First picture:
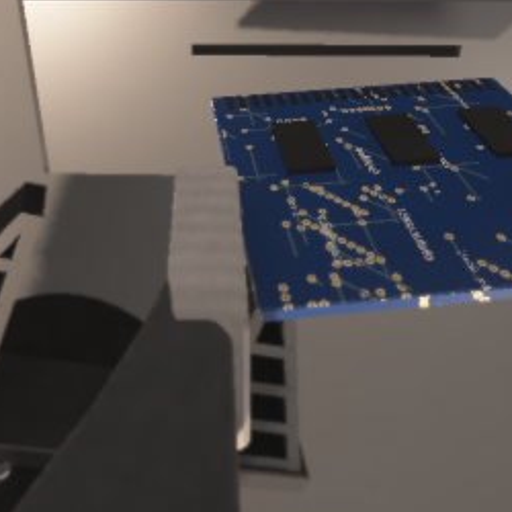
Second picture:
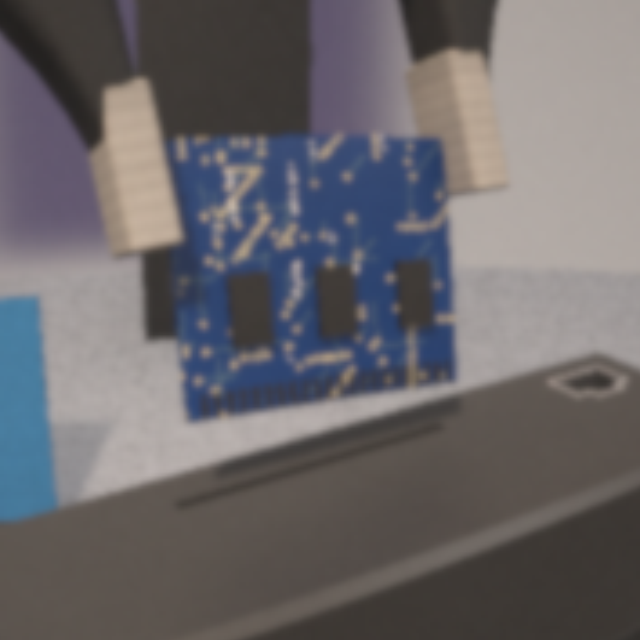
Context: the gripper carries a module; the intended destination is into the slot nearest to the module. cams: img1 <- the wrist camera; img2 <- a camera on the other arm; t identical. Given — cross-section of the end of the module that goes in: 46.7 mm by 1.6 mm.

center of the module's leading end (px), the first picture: (353, 90)
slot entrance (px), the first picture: (324, 50)
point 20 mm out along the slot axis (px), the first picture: (347, 131)
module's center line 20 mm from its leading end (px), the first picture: (404, 168)
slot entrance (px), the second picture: (318, 463)
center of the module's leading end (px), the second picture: (331, 400)
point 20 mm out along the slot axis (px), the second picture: (306, 343)
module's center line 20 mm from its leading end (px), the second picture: (322, 269)
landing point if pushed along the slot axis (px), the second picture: (336, 459)
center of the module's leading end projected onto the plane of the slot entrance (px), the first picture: (341, 53)
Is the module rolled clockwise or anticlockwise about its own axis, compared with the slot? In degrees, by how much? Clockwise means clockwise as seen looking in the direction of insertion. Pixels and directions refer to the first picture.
1 degree anticlockwise
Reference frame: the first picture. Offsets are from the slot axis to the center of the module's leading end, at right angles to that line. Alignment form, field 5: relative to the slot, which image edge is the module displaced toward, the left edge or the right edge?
Right edge
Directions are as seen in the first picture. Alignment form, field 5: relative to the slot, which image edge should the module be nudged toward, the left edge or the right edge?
Left edge
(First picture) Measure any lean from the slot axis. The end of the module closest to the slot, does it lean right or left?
It leans left.
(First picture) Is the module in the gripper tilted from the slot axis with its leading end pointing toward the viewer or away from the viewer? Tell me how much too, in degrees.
7 degrees away
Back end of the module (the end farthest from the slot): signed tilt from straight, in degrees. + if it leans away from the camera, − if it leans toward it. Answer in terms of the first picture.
-7°
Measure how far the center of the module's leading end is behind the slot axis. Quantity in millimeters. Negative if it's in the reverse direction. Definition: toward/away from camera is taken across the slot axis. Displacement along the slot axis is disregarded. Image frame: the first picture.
1.5
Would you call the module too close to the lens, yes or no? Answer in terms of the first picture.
No
